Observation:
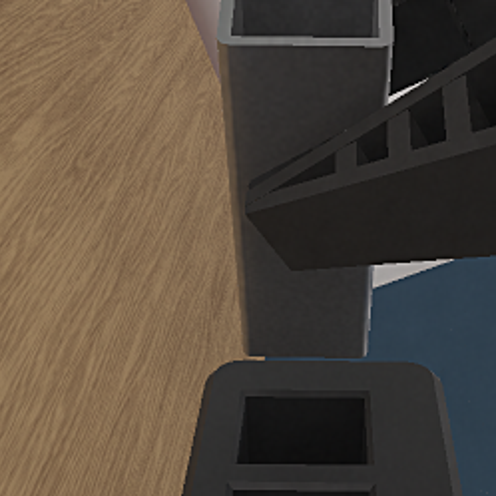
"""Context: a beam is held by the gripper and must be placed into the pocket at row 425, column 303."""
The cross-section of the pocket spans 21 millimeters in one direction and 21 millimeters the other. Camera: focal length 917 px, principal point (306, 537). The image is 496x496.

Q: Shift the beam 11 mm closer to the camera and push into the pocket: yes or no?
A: No. Tilt the beam's tail end 19° farther from the camera, pivoting on its leading end. Then make that move, and push it straight in.
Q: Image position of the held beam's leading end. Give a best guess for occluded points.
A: (306, 311)
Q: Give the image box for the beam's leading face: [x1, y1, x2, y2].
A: [242, 268, 367, 358]
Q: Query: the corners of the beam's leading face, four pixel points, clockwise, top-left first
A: (249, 268), (365, 270), (367, 358), (242, 356)
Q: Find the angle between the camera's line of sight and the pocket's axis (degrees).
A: 57
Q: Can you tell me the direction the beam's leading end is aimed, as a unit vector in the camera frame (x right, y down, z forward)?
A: [0.00, 0.51, 0.86]
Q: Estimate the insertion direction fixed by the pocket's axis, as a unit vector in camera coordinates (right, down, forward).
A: [0.00, 0.77, 0.64]
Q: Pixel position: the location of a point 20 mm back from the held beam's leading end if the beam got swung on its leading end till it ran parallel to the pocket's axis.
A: (306, 189)
